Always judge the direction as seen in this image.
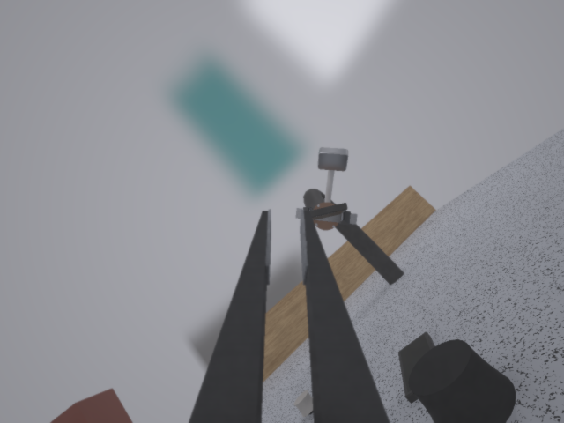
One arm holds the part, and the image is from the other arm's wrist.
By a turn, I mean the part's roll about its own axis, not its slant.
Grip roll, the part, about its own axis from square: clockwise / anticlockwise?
anticlockwise

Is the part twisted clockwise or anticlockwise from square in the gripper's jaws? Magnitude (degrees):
19° anticlockwise

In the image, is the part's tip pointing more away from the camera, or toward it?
toward
